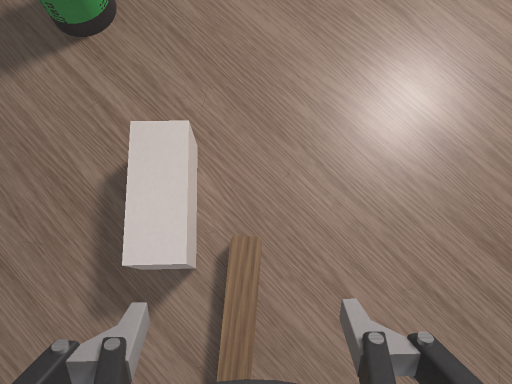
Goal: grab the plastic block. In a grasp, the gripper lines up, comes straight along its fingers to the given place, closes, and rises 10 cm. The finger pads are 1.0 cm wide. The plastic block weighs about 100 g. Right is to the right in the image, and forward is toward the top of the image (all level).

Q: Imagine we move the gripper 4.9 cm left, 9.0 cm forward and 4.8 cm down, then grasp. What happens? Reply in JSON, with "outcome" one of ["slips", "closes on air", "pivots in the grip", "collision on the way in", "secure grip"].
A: {"outcome": "closes on air"}

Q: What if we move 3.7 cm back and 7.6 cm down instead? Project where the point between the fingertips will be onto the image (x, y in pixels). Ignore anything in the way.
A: [244, 378]

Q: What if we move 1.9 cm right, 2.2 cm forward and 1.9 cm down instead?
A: [290, 253]

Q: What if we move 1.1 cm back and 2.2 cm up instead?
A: [244, 354]

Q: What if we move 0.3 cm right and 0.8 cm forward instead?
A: [252, 286]

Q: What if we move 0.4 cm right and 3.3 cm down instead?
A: [253, 307]

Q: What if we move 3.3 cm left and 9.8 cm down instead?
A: [189, 302]
